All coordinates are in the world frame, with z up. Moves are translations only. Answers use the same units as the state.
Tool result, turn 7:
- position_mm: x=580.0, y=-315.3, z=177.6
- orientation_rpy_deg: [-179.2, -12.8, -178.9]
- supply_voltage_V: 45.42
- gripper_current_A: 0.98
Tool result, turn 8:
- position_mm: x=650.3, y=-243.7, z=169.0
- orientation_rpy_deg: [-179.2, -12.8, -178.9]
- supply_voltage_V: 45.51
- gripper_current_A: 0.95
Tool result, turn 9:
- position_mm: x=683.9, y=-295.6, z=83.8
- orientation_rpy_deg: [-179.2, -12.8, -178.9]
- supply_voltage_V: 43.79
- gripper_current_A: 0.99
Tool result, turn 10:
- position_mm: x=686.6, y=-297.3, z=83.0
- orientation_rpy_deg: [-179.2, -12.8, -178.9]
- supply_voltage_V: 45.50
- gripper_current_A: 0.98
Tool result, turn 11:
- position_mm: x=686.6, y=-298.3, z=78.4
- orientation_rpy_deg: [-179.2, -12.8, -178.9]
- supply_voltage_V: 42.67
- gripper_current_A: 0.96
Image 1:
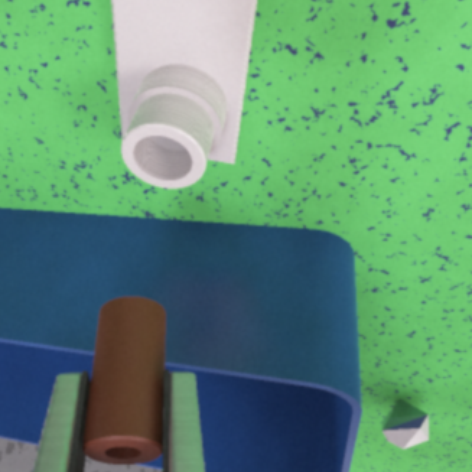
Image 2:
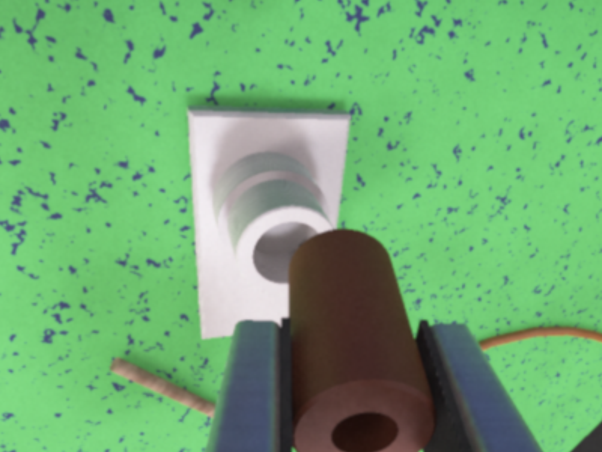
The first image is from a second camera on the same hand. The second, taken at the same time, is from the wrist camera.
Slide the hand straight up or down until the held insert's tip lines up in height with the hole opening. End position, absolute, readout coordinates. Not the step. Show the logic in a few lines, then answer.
Now at x=686.6, y=-298.3, z=78.4
Move by x=0.0, y=0.0, z=-33.9
x: 686.6 + 0.0 = 686.6
y: -298.3 + 0.0 = -298.3
z: 78.4 - 33.9 = 44.5
So: x=686.6, y=-298.3, z=44.5
